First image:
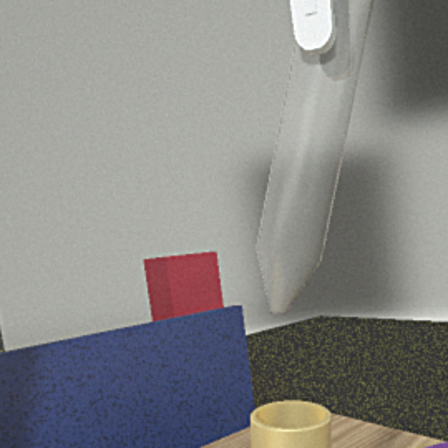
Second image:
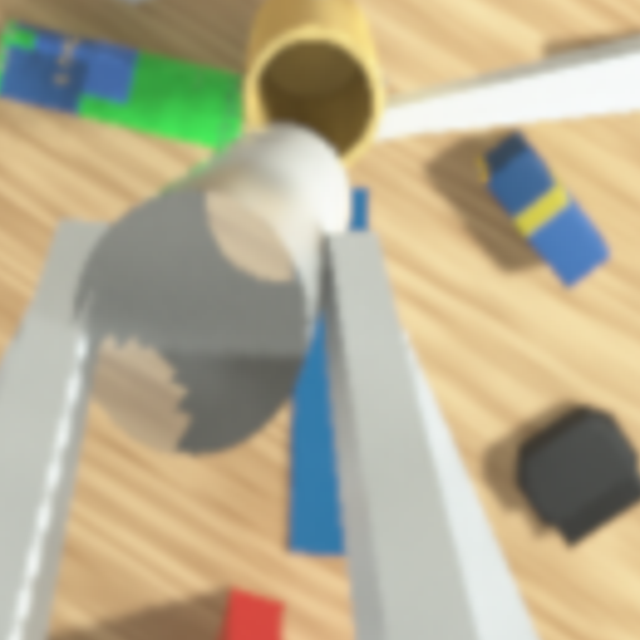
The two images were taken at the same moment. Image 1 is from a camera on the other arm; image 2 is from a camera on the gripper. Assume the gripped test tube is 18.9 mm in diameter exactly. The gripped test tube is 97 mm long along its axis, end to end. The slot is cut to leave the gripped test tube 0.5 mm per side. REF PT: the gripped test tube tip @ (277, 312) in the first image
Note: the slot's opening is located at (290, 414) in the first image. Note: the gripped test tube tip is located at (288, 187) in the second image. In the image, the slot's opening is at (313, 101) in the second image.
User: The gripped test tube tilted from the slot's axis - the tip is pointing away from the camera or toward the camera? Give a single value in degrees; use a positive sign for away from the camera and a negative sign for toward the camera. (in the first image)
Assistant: -1

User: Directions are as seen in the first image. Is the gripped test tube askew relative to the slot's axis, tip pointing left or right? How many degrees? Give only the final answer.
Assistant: Left, 12°

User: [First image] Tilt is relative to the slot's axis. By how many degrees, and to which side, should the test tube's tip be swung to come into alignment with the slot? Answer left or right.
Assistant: 12 degrees, right

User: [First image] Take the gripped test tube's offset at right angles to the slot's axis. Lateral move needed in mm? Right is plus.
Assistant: 3.4 mm

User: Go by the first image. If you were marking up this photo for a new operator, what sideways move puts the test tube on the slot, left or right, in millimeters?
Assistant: Right, 3.4 mm

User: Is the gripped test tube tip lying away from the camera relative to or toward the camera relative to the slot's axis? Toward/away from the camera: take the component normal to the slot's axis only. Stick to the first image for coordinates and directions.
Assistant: Away

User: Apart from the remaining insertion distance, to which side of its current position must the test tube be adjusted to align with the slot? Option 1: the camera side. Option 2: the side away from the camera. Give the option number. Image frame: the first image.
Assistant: 1
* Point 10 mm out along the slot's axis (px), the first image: (290, 380)
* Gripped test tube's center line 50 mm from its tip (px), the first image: (311, 137)
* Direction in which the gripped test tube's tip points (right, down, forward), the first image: [-0.19, 0.98, 0.10]
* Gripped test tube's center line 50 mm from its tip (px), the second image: (251, 236)
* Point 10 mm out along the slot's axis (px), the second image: (314, 117)
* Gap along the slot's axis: 28.6 mm
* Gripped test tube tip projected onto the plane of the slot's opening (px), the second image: (289, 131)
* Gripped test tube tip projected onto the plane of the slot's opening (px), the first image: (279, 408)

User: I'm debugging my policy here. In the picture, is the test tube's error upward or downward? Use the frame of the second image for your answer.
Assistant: Downward

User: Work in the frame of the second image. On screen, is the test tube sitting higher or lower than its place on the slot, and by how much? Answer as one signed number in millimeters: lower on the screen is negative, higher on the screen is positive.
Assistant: -4.7 mm

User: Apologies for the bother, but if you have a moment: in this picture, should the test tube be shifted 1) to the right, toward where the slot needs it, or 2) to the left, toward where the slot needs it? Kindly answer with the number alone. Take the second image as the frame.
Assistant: 1

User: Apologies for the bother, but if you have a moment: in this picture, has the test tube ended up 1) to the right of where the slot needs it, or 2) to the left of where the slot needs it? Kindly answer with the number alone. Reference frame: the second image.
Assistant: 2
